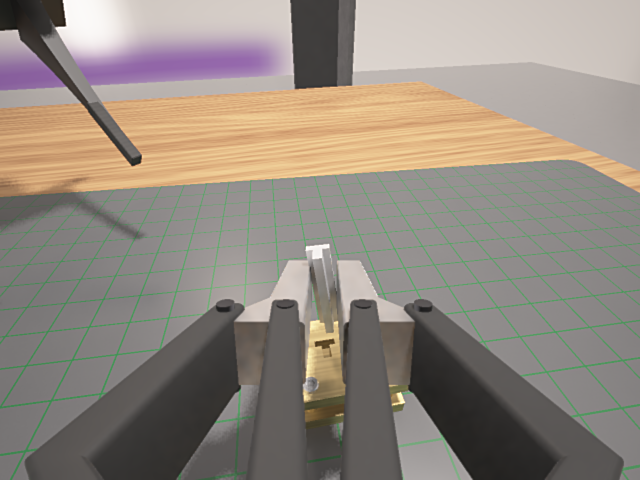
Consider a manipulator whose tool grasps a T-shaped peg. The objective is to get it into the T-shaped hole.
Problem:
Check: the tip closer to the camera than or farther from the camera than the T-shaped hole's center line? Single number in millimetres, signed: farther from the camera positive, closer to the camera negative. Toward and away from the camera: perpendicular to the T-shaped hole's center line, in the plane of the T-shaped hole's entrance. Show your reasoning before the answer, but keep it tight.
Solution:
Tip at (330, 325), T-shaped hole at (326, 348)
Gap along the axis ≈ 11.5 mm
Pushed straight in, it lands at (329, 343)
Its miss has a component of 5.2 px farther from the camera
Scale that way ≈ 2.05 px/mm
Offset = 5.2 / 2.05 = 2.5 mm
=> 2.5
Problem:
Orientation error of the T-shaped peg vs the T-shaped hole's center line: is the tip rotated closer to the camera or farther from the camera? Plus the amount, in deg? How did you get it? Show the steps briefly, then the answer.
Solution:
Tip at (330, 325)
30 mm back along its center line: (319, 263)
If it were straight, that would be at (330, 267)
The difference has a component of 5.4 px farther from the camera
At about 1.89 px/mm, that's 5.4 / 1.89 = 2.9 mm
Its upper end leans asin(2.9 / 30) = 6° that way, so its tip points closer to the camera
=> Closer, 6°
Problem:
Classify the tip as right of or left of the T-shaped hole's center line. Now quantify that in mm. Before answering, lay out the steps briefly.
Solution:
Tip at (330, 325), T-shaped hole at (326, 348)
Gap along the axis ≈ 11.5 mm
Pushed straight in, it lands at (329, 343)
Its miss has a component of 3.7 px right
Scale that way ≈ 2.42 px/mm
Offset = 3.7 / 2.42 = 1.5 mm
=> Right, 1.5 mm
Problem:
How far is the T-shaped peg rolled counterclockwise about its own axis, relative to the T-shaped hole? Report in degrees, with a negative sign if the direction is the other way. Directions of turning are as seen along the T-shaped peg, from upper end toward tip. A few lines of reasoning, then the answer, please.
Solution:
Across its tip, its midline runs from (319, 326) to (340, 324)
Matched to the T-shaped hole, that would run from (319, 327) to (340, 322)
So it's rolled about 11° clockwise
=> -11
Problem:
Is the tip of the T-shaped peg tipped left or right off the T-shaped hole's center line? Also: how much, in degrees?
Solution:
Right, 8°
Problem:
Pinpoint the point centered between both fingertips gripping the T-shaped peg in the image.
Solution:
(324, 282)
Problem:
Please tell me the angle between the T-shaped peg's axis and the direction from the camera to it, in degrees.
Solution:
45°
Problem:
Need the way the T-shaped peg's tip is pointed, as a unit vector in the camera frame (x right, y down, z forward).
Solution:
[0.13, 0.85, 0.51]
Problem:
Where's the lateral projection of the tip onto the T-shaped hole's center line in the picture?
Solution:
(326, 330)
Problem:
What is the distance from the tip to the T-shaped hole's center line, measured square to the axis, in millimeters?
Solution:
2.9 mm
